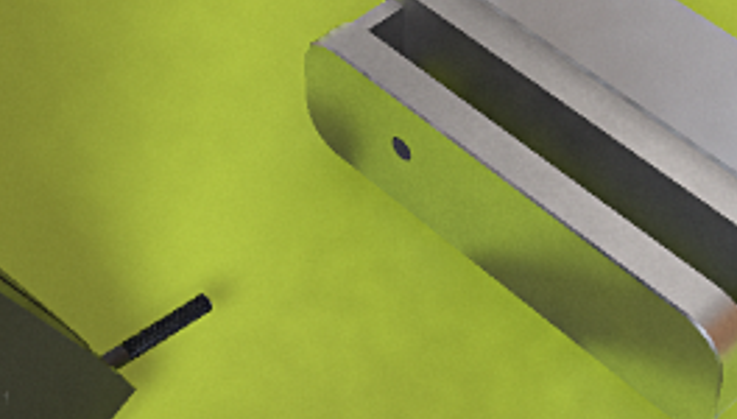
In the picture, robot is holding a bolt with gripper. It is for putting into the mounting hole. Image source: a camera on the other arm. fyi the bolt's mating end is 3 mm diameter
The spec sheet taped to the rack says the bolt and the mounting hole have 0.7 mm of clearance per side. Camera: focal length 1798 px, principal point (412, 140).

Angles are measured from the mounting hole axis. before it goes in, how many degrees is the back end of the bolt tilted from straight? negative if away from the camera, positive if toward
+6°
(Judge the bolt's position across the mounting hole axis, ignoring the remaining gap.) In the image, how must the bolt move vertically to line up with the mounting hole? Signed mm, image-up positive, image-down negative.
+2.0 mm
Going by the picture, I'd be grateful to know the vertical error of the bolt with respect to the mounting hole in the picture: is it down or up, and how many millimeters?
Down, 2.0 mm
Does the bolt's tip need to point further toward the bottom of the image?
No
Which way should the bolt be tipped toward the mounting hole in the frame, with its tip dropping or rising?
rising
